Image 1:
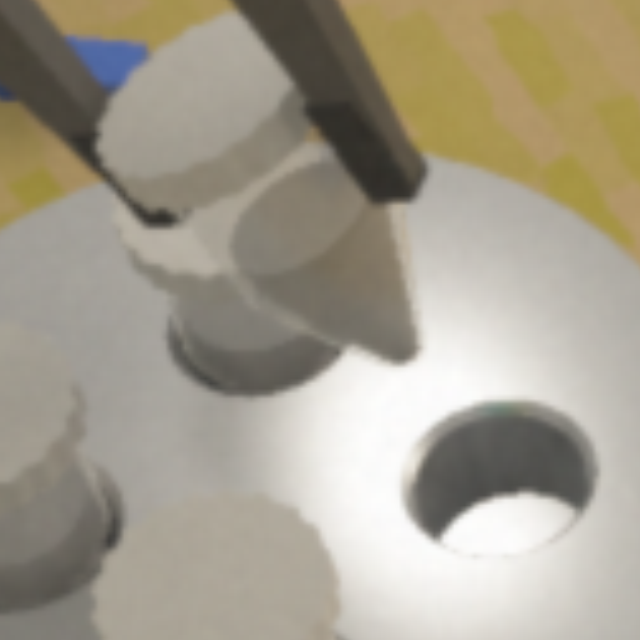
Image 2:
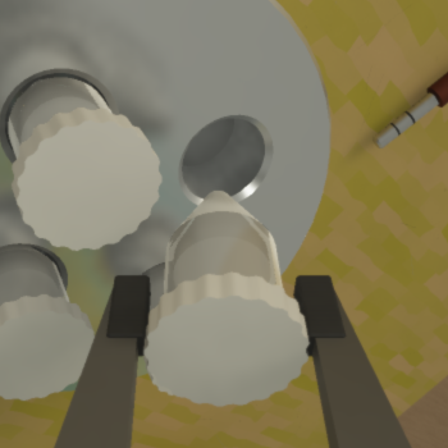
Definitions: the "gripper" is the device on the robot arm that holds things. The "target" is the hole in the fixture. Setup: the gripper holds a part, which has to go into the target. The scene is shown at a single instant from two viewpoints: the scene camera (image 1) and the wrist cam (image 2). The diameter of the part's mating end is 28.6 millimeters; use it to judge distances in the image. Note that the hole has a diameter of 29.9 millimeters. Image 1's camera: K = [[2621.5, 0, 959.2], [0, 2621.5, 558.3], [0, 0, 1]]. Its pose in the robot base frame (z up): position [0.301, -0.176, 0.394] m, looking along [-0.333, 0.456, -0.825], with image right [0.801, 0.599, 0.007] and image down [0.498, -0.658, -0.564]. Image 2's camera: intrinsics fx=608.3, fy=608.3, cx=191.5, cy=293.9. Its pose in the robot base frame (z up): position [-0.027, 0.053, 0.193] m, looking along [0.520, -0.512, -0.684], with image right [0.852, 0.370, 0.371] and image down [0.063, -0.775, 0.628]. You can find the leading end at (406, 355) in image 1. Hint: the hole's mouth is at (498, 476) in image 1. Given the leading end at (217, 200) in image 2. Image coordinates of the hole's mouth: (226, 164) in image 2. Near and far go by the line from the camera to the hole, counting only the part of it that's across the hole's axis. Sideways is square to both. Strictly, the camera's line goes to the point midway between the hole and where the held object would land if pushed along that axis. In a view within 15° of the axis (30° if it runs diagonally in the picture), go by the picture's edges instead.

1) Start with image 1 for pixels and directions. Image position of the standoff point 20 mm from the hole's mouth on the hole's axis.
(481, 404)
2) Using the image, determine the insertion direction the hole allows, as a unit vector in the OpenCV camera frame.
[-0.01, 0.56, 0.83]
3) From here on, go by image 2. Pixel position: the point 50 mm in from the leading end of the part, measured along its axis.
(224, 324)
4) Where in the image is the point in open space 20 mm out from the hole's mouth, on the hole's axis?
(253, 195)
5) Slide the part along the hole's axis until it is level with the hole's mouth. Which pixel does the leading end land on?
(187, 161)
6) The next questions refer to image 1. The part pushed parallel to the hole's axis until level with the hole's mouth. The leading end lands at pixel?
(429, 443)
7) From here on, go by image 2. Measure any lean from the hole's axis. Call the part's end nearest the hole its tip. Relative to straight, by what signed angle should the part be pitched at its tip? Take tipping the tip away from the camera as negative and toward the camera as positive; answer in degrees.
+13°
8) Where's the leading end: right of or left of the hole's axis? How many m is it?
left, 0.0091 m
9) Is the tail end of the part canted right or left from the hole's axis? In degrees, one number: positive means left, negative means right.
18
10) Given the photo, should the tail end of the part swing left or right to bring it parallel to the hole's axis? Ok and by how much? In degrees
right, 18 degrees
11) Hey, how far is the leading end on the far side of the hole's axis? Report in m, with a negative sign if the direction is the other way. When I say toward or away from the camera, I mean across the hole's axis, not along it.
-0.0109
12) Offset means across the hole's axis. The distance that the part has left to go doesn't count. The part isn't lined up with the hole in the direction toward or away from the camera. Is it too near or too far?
Too near
